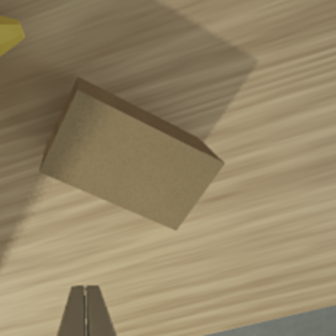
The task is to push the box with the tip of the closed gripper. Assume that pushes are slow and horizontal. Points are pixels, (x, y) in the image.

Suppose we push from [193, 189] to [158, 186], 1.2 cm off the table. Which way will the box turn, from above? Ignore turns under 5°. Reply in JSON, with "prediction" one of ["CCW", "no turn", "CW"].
{"prediction": "CW"}
